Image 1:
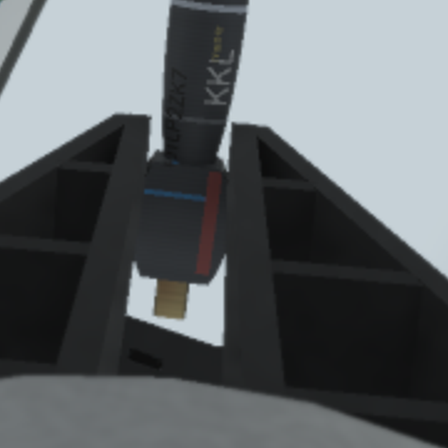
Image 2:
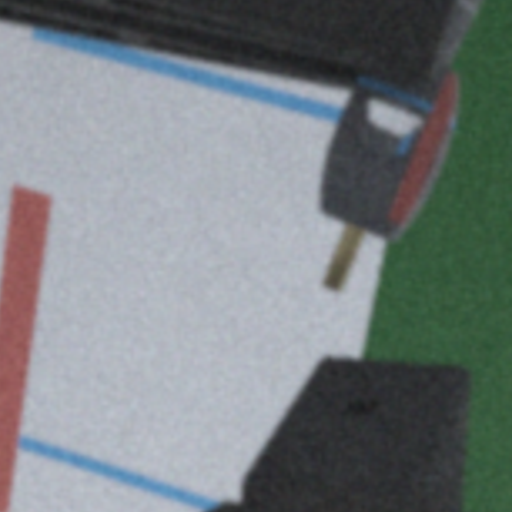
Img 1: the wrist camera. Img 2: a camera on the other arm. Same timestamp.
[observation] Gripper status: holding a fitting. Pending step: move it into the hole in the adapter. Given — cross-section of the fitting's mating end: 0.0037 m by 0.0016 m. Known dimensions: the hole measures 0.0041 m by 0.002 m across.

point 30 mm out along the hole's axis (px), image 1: (231, 159)
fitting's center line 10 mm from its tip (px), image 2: (381, 169)
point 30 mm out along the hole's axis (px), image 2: (382, 18)
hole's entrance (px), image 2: (360, 406)
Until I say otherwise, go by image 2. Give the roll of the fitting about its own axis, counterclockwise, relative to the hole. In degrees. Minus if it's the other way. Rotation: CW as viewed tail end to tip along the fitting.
1
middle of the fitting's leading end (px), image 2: (331, 289)
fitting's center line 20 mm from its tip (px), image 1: (190, 147)
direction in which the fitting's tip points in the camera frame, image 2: [-0.38, 0.92, 0.12]
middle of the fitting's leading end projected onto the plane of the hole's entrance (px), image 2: (325, 404)
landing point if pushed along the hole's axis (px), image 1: (143, 374)
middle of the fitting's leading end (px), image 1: (168, 316)
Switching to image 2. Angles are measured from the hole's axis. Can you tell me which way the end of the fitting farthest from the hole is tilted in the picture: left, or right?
Right
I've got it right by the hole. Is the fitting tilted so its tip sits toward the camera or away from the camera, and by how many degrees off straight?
Tip toward the camera, 11°
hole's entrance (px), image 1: (145, 358)
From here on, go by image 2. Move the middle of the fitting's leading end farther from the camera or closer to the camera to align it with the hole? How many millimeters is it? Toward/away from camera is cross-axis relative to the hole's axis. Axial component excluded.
0.2 mm closer
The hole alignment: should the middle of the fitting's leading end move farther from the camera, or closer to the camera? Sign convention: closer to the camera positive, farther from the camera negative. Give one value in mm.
0.2
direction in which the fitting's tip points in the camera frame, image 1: [-0.11, 0.97, 0.21]
